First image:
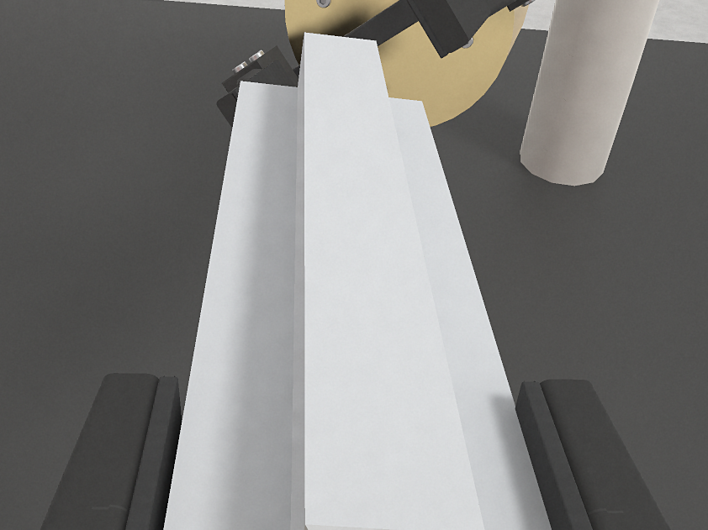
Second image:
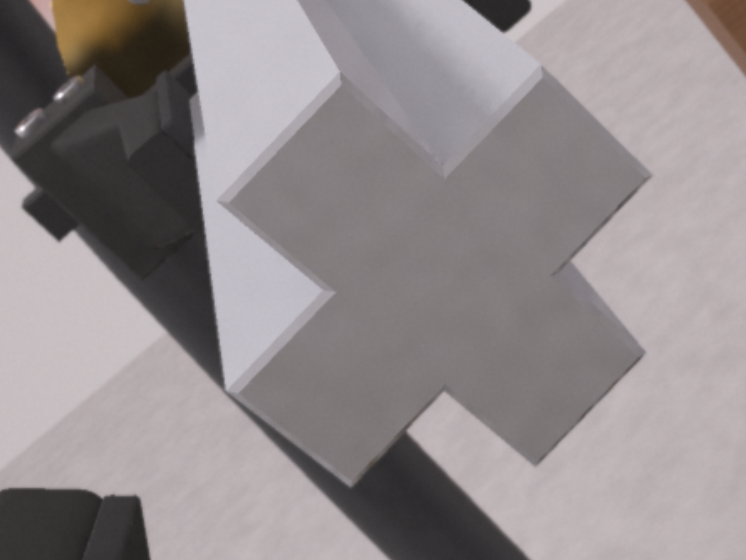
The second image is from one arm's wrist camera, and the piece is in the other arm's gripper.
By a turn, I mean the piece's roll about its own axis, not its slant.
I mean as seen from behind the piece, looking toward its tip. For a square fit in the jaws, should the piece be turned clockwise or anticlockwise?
Anticlockwise

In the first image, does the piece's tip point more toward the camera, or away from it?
Away
